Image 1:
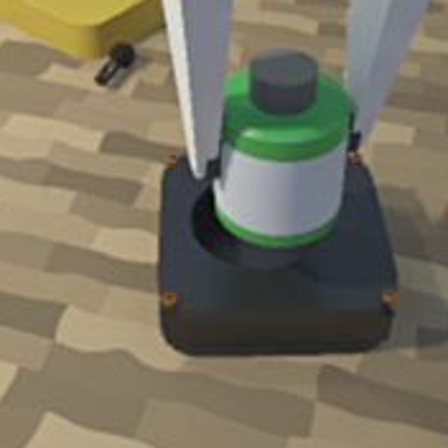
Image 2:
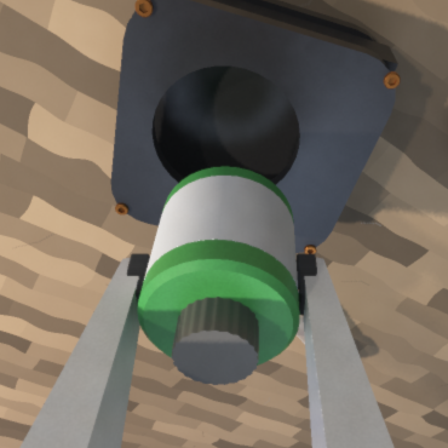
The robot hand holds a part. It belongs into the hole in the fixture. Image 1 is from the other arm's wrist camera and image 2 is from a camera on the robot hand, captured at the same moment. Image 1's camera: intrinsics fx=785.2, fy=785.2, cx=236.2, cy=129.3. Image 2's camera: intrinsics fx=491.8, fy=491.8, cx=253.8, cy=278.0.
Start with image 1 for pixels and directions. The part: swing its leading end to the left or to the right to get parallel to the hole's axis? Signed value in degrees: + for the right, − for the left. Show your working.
Leading end at (277, 206)
50 mm back along its center line: (282, 98)
If it were straight, that would be at (286, 101)
The difference has a component of 4.3 px to the left
At about 2.94 px/mm, that's 4.3 / 2.94 = 1.5 mm
Its back end leans asin(1.5 / 50) = 2° that way, so its leading end points to the right
Final answer: -2
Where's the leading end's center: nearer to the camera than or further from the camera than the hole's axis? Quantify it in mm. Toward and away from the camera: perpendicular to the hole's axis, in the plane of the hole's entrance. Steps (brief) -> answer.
Image 1: leading end at (277, 206), hole at (255, 218)
Image 2: leading end at (228, 221), hole at (226, 140)
Let g be the gap along the axis, d the offset away from image 1's camera, and s the offset to the right in image 1
s ≈ 8.3 mm
In image 1 it looks 5.2 mm out along the axis: 0.7 g + 0.71 d - 0.01 s = 5.2
In image 2 it looks 28.0 mm out along the axis: 0.49 g - 0.84 d + 0.24 s = 28.0
Solving: g = 24.5 mm, d = -16.7 mm
Final answer: nearer, 16.7 mm
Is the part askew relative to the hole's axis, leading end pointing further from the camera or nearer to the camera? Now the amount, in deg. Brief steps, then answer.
If it were straight, the part would be seen about 46° from end-on
It's seen about 47° from end-on
Its back end leans 47 - 46 = 1° further from the camera, so its leading end points nearer to the camera
Final answer: nearer, 1°
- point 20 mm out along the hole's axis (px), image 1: (257, 183)
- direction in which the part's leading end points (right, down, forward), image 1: [0.00, 0.80, 0.60]
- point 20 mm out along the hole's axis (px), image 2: (223, 169)
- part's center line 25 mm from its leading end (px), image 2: (224, 266)
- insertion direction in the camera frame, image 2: [0.01, -0.71, 0.71]
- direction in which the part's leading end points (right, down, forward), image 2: [0.02, -0.68, 0.74]
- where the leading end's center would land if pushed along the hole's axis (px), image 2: (231, 182)
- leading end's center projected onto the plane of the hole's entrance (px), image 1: (273, 250)
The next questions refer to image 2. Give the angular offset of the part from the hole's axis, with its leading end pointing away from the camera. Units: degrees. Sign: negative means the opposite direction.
2
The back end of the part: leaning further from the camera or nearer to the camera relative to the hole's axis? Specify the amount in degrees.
nearer, 2°
